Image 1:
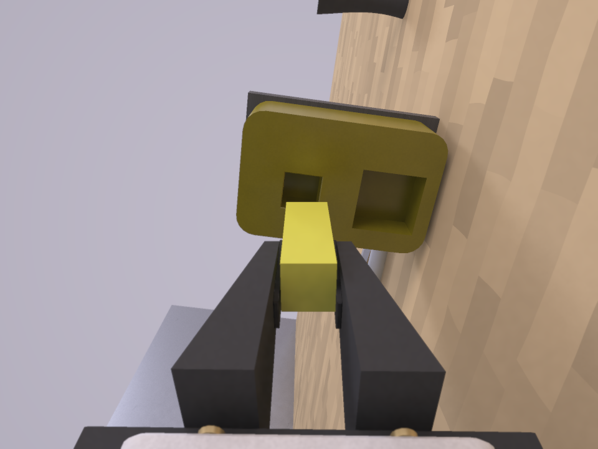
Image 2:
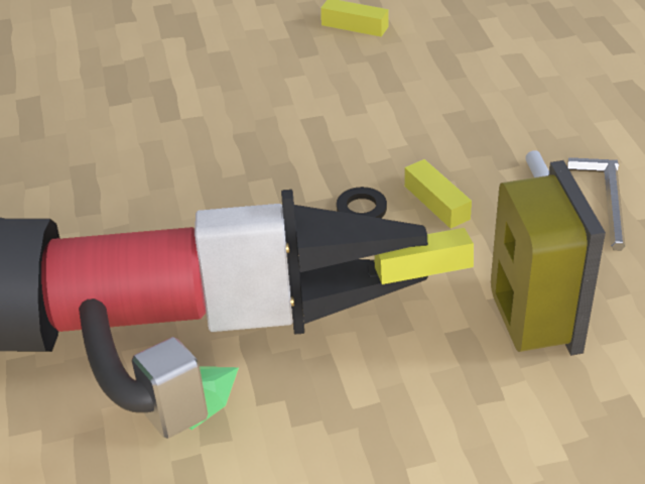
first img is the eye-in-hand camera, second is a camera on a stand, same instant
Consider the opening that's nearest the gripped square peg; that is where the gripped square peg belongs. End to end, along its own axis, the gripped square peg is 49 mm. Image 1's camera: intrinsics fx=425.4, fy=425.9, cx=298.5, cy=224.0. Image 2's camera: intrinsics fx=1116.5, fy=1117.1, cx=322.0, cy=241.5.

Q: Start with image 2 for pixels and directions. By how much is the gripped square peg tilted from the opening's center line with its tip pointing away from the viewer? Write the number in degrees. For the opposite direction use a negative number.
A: +1
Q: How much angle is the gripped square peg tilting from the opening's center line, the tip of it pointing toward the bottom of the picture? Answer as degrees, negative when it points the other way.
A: -1
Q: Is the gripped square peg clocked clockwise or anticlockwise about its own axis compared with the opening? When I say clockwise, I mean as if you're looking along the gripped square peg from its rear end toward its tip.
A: Anticlockwise
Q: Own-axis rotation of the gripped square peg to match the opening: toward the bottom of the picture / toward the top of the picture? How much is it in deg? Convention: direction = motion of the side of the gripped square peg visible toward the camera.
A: Down, 8 degrees
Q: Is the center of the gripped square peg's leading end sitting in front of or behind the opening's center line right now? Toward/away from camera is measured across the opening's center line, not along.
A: Behind
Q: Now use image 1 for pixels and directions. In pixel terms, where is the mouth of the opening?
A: (301, 192)
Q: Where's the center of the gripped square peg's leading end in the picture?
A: (306, 220)
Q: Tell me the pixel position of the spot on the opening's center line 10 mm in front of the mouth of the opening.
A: (301, 200)
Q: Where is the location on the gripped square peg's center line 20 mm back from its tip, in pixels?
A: (307, 243)
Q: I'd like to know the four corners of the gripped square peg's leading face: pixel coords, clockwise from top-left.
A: (286, 202), (327, 201), (326, 239), (287, 239)
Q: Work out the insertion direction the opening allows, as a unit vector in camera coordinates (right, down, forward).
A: [0.01, -0.40, 0.91]
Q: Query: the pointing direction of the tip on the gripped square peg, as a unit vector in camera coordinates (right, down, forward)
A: [0.01, -0.38, 0.92]
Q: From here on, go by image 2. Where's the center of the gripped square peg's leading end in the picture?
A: (468, 247)
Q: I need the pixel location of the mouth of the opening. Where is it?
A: (509, 241)
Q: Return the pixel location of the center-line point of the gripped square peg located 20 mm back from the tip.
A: (432, 254)
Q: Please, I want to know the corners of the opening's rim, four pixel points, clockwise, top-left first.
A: (506, 220), (515, 240), (513, 262), (503, 243)
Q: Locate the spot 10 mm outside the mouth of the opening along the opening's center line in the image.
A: (491, 244)
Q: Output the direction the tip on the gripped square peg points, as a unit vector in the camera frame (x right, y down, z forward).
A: [0.98, -0.17, 0.13]
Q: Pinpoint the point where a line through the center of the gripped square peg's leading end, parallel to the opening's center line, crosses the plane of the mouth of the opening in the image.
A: (506, 241)
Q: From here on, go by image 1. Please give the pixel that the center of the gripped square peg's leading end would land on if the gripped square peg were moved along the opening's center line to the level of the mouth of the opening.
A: (306, 201)
